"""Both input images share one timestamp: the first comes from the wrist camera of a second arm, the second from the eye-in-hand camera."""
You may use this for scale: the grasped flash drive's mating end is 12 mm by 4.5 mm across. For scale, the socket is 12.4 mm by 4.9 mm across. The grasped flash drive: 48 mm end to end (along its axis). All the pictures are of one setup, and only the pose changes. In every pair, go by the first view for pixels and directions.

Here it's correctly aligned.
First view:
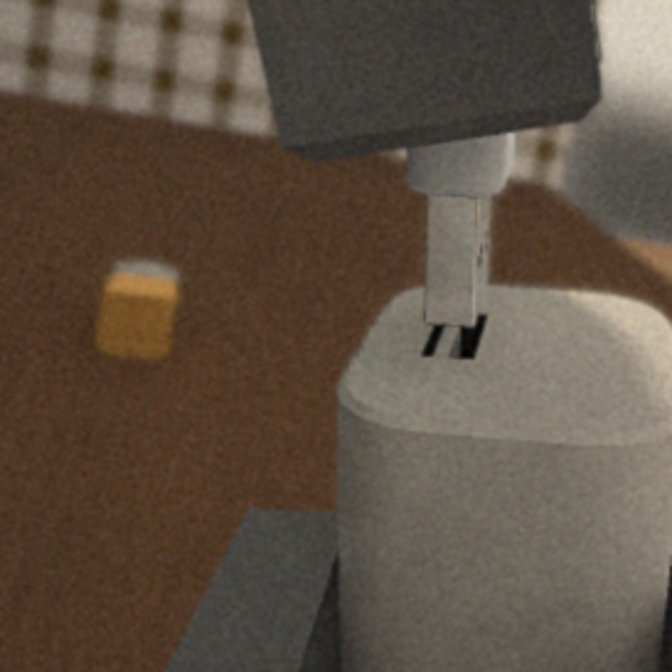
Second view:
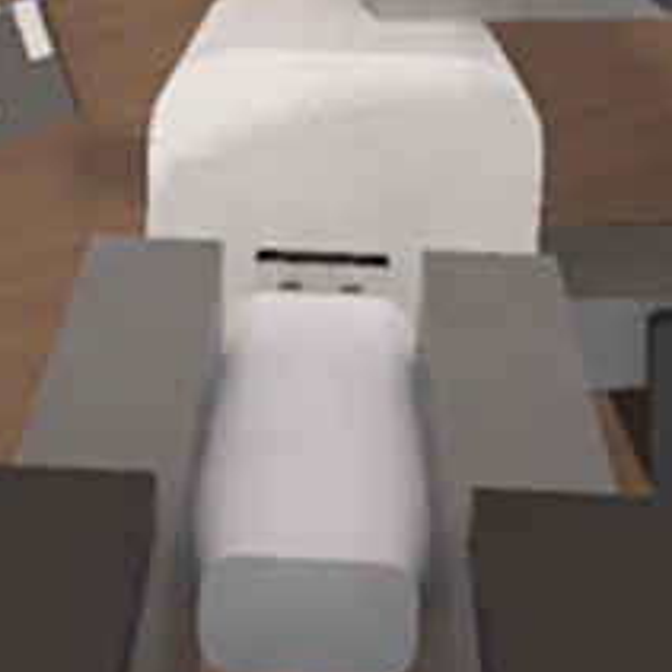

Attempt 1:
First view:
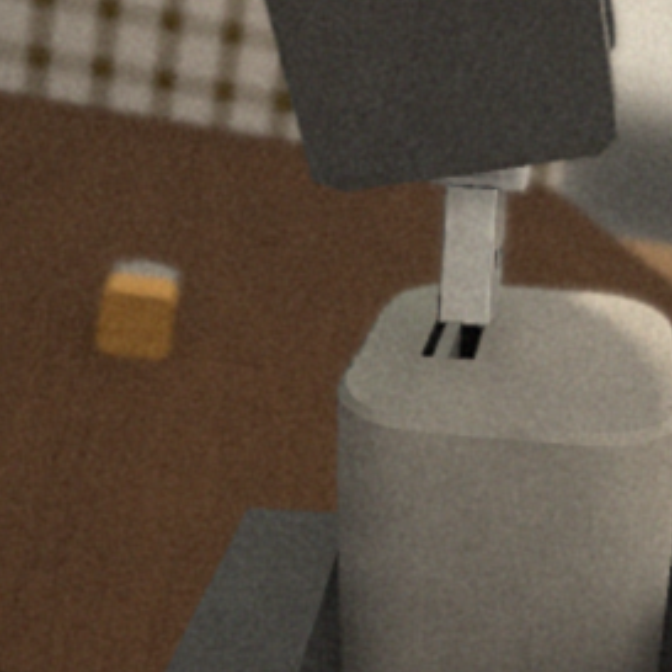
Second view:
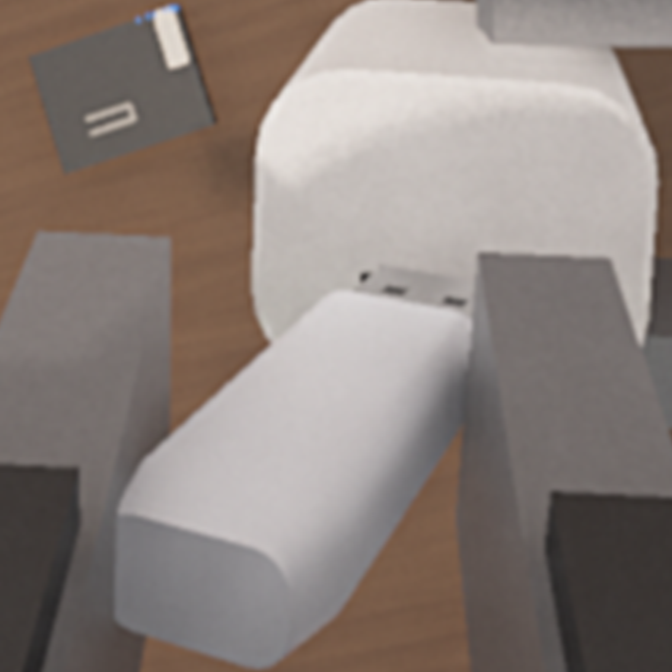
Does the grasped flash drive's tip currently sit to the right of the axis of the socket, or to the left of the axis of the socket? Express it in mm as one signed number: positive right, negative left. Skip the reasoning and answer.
1.2
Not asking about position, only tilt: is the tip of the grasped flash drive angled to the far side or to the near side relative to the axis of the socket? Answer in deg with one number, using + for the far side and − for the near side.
-14
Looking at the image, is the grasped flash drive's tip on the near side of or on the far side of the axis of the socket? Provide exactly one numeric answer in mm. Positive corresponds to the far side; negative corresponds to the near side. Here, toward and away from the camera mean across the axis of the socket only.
-1.6
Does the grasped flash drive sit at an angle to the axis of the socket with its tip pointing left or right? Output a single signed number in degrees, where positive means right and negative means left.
-2
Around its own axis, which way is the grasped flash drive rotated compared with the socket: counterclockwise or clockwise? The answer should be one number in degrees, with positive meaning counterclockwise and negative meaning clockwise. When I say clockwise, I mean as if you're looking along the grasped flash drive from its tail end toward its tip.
0
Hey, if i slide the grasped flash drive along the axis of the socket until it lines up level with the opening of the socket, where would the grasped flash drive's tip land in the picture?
(468, 340)
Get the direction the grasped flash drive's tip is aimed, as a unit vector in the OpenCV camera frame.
[-0.07, 0.99, 0.09]

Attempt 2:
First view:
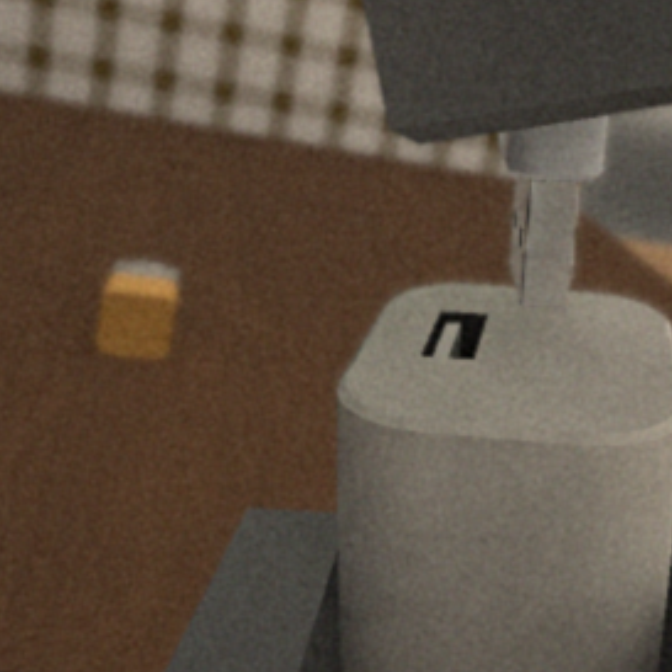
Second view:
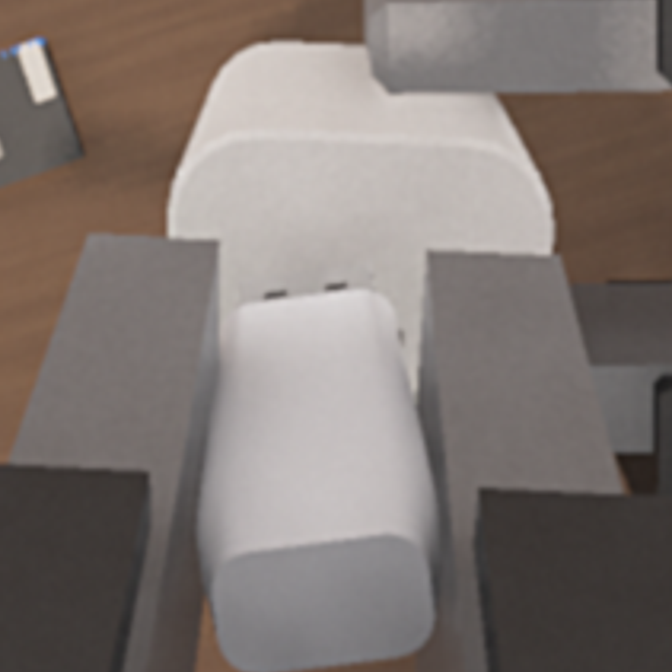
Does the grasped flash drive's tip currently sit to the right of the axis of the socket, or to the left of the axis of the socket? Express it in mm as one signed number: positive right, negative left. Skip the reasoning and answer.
7.5
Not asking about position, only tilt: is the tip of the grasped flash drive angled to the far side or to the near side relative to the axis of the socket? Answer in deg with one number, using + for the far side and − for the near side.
2
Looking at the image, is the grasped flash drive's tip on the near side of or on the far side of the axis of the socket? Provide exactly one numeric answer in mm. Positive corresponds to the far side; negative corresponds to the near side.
2.3
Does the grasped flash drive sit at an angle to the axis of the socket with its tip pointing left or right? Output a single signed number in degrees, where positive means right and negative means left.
-1
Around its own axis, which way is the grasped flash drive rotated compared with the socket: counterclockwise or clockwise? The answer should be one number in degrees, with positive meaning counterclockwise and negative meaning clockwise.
10
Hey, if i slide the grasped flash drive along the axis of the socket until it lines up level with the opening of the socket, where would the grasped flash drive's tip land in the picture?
(534, 328)
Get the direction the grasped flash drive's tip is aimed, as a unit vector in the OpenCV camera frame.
[-0.07, 0.93, 0.36]

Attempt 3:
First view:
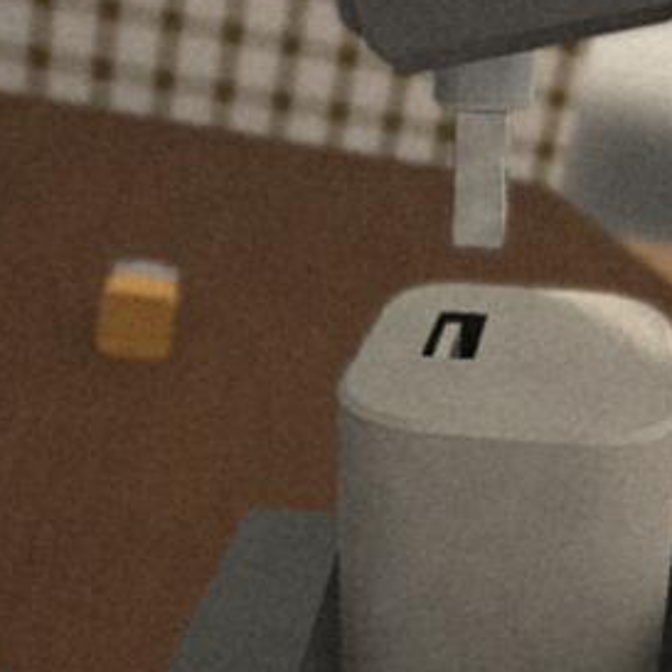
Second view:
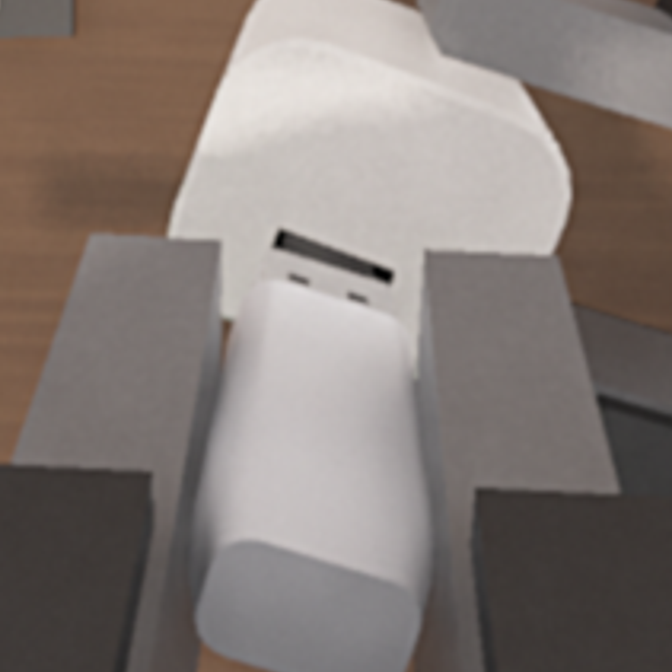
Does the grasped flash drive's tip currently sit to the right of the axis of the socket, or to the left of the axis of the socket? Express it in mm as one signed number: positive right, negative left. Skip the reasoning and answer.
1.8
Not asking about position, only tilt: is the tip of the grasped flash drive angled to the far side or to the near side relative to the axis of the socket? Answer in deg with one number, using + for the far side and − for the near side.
0
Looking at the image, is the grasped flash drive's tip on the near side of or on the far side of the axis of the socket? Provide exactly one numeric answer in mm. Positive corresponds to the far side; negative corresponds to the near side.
1.1
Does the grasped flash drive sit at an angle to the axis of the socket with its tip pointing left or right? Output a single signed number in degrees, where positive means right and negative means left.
0
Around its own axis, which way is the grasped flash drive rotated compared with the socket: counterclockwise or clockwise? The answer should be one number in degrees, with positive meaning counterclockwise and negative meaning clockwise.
3
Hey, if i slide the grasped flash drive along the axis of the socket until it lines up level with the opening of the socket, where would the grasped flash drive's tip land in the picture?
(476, 330)
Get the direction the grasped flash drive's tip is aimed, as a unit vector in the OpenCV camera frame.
[-0.05, 0.94, 0.33]

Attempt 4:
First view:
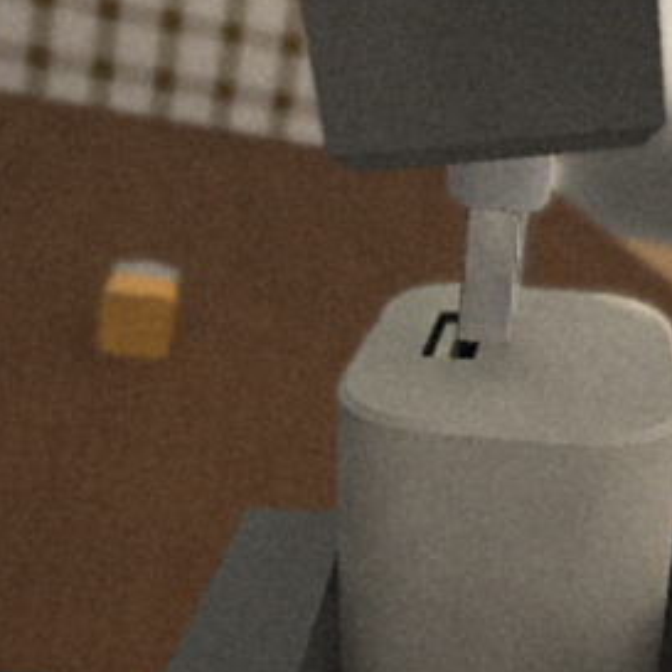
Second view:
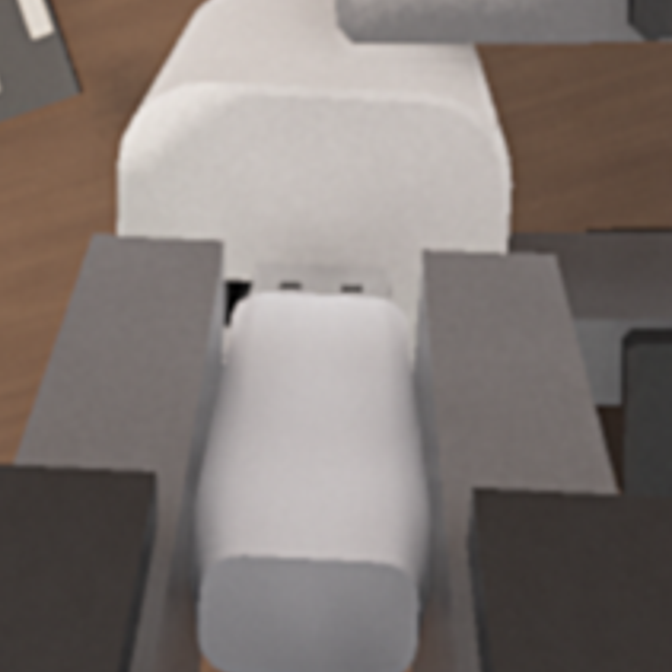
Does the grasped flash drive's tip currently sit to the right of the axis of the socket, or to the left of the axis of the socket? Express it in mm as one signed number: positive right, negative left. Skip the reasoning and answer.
3.0
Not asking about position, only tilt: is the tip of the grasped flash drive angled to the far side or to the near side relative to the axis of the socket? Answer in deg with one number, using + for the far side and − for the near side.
1
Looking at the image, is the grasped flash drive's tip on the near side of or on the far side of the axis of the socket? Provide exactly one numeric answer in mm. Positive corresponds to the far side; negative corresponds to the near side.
-3.2
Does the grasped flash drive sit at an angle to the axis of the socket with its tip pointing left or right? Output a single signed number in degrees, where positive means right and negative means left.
-3
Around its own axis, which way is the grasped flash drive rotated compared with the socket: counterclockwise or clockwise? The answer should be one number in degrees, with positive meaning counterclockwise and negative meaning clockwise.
0
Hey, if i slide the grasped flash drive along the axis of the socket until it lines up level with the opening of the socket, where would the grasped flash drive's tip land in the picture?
(487, 347)
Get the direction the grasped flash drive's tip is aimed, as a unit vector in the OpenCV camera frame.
[-0.10, 0.93, 0.35]
